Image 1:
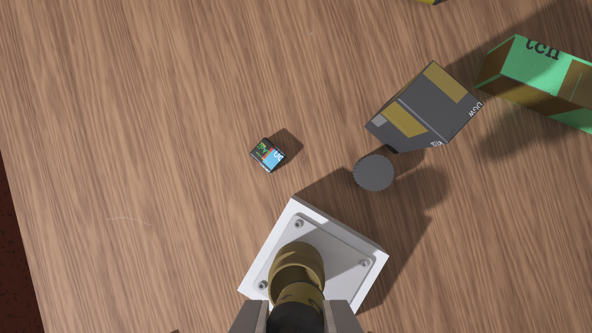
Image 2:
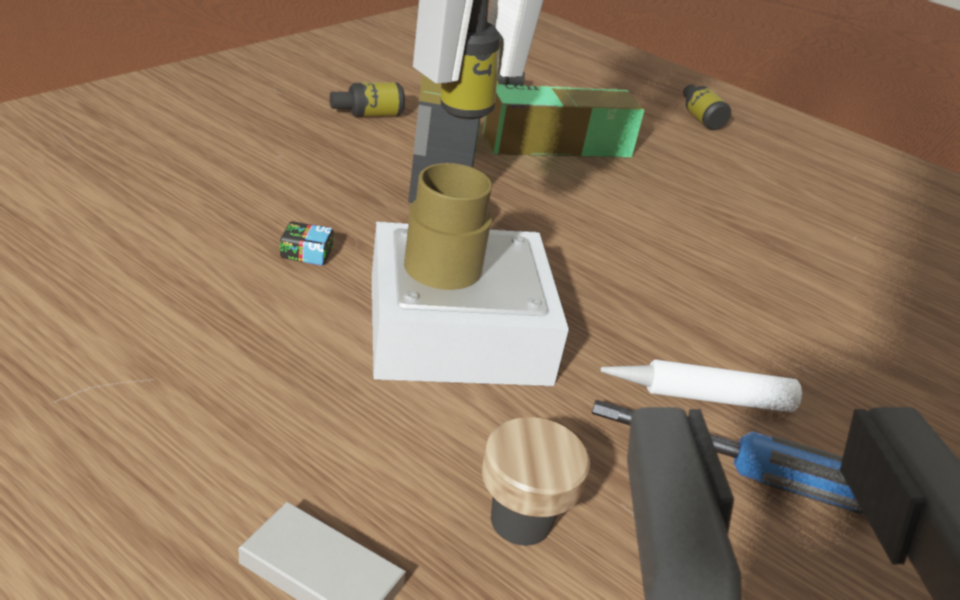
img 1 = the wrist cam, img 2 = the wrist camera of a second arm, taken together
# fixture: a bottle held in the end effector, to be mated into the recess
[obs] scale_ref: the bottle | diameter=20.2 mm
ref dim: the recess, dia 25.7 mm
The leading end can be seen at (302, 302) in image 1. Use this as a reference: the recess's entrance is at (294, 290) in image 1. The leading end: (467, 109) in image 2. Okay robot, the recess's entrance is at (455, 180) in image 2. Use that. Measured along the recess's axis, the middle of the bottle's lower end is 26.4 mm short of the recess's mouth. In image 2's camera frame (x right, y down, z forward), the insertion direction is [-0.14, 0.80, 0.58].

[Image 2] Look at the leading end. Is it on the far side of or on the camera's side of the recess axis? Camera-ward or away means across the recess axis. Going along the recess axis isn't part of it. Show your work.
Image 2: leading end at (467, 109), recess at (455, 180)
Image 1: leading end at (302, 302), recess at (294, 290)
Let g be the gap along the axis, d the offset away from image 2's camera, and s the offset to the right in image 2
s ≈ 0.5 mm
In image 2 it looks 26.5 mm out along the axis: 0.88 g + 0.47 d = 26.5
In image 1 it looks 4.2 mm out along the axis: 0.36 g - 0.8 d + 0.48 s = 4.2
Solving: g = 26.4 mm, d = 6.9 mm
Answer: Far side
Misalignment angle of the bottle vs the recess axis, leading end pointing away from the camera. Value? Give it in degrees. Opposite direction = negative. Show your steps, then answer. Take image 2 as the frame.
Leading end at (467, 109)
30 mm back along its center line: (472, 30)
If it were straight, that would be at (479, 30)
The difference has a component of 1.2 px towards the camera
At about 0.95 px/mm, that's 1.2 / 0.95 = 1.3 mm
Its rear end leans asin(1.3 / 30) = 2° that way, so its leading end points away from the camera
Answer: 2
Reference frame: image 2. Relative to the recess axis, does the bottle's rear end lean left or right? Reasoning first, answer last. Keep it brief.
Leading end at (467, 109)
30 mm back along its center line: (472, 30)
If it were straight, that would be at (479, 30)
The difference has a component of 6.6 px left
At about 2.85 px/mm, that's 6.6 / 2.85 = 2.3 mm
Its rear end leans asin(2.3 / 30) = 4° that way, so its leading end points right
Answer: Left
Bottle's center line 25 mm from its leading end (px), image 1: (294, 330)
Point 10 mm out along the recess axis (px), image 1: (293, 298)
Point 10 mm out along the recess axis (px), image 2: (459, 156)
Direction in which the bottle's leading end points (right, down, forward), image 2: [-0.06, 0.79, 0.61]
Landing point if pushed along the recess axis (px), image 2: (458, 172)
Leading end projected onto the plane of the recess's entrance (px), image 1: (304, 280)
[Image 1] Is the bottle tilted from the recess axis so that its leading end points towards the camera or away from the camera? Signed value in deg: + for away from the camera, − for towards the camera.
0
